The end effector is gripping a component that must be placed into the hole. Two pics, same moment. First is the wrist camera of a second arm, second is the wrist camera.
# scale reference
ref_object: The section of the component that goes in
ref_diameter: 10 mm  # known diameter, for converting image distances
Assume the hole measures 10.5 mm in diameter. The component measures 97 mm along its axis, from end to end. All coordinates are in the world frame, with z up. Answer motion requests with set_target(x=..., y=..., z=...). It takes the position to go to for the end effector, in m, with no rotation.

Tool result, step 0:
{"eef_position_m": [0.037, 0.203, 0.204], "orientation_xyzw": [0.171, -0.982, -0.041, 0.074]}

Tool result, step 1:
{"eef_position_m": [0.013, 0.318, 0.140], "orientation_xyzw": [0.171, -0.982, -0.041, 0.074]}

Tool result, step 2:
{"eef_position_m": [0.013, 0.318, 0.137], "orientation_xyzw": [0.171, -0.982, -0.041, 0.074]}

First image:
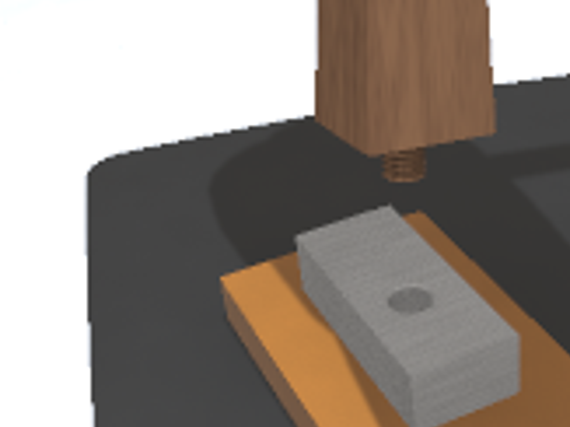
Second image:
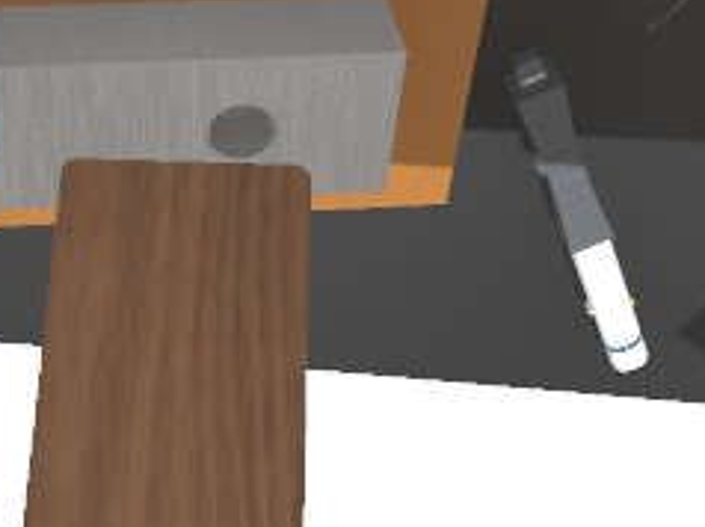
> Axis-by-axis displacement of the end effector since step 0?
[-0.024, 0.115, -0.067]
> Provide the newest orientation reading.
[0.171, -0.982, -0.041, 0.074]
